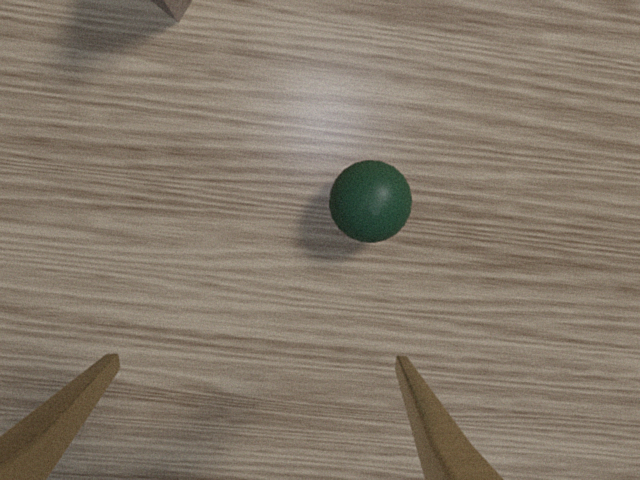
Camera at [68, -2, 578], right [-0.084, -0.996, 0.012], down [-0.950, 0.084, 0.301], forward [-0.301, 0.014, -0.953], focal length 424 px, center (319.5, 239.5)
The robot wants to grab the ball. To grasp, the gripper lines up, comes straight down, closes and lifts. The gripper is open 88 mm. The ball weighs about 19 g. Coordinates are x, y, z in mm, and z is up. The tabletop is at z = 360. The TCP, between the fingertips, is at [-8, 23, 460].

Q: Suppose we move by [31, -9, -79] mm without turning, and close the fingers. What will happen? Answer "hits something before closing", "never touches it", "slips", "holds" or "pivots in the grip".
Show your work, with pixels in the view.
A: Open fingertips: [196, 208] and [382, 210]
Their height above the table: 21 mm
Way in: a finger hits the ball at [388, 214].
Answer: hits something before closing

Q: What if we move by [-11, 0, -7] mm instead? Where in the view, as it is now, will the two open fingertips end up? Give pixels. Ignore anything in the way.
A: [135, 378] and [393, 380]

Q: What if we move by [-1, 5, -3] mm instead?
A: [108, 359] and [379, 361]
